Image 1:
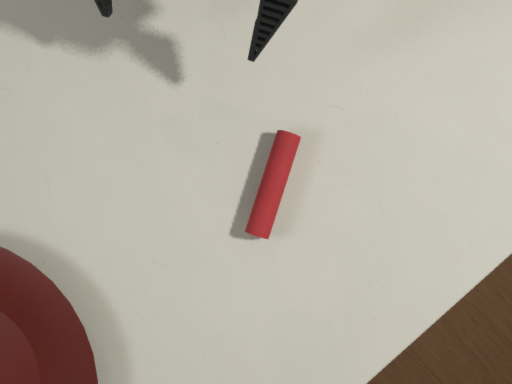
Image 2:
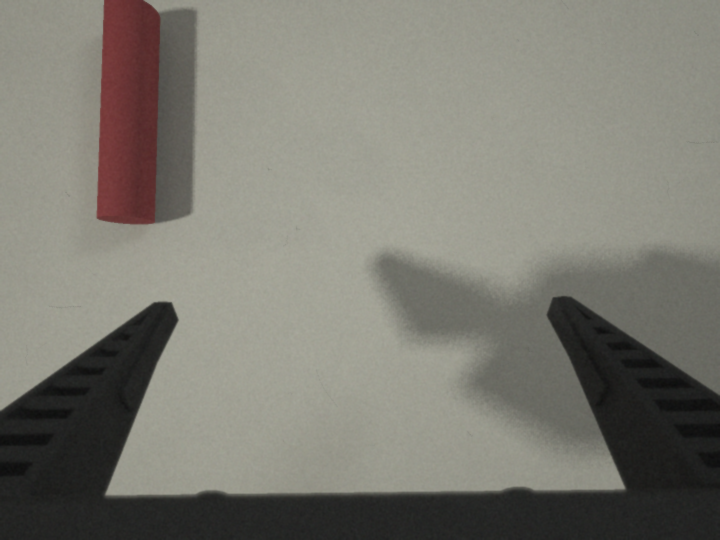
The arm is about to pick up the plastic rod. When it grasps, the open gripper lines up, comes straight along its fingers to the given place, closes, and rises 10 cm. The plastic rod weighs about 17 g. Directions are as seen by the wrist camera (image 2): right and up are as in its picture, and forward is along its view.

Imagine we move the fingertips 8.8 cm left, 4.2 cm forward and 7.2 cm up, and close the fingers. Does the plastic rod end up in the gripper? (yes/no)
no
